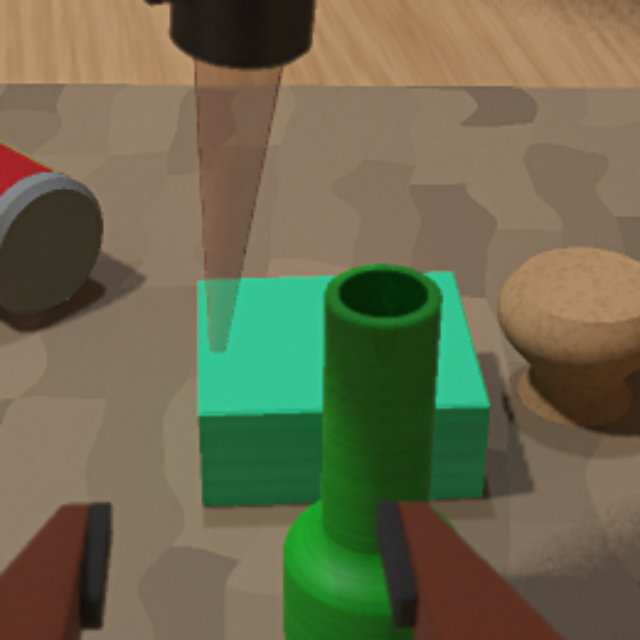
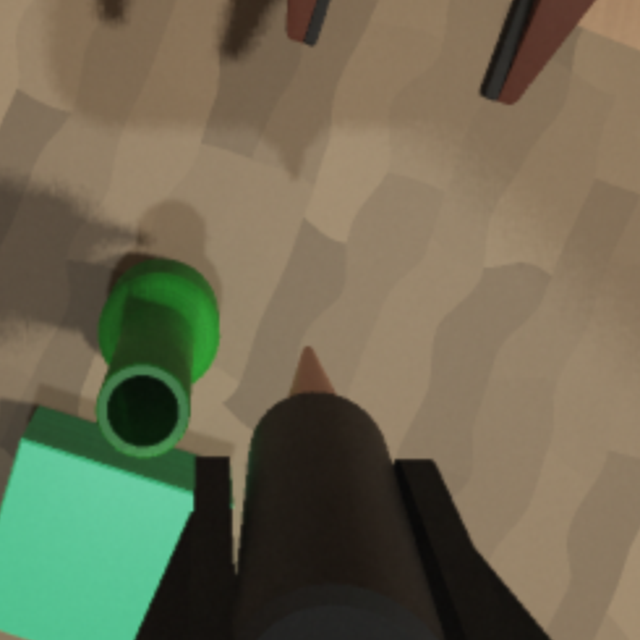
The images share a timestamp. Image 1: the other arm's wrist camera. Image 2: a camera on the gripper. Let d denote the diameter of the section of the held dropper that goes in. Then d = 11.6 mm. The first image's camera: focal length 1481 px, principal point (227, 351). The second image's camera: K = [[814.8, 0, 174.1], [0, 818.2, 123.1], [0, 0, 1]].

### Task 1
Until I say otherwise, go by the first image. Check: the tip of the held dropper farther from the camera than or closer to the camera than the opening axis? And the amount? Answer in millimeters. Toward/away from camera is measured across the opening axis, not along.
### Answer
Closer, 22.7 mm
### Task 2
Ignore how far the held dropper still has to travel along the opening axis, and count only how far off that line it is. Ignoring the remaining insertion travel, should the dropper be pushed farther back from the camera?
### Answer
Yes.
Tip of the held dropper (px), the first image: (217, 349)
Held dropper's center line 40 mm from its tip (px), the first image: (237, 78)
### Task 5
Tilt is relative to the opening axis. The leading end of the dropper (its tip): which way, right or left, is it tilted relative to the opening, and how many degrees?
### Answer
Left, 5.3°
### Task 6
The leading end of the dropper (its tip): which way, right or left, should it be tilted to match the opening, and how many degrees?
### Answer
Right, 5.3°
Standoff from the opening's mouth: 5.3 mm
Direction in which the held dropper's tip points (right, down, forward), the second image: [0.13, -0.02, 0.99]
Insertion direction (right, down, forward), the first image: [0.03, 0.82, 0.57]
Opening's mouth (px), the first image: (383, 293)
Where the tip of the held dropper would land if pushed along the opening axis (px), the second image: (304, 344)
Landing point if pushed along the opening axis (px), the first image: (218, 380)
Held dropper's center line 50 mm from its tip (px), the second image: (319, 477)
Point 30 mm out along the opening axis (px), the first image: (390, 113)
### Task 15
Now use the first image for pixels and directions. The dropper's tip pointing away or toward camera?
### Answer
toward
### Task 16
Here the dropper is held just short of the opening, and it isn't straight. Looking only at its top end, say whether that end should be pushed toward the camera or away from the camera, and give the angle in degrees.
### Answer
Toward the camera, 2.0°
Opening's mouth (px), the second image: (142, 411)
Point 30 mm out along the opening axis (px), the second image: (127, 484)
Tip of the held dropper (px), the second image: (308, 352)
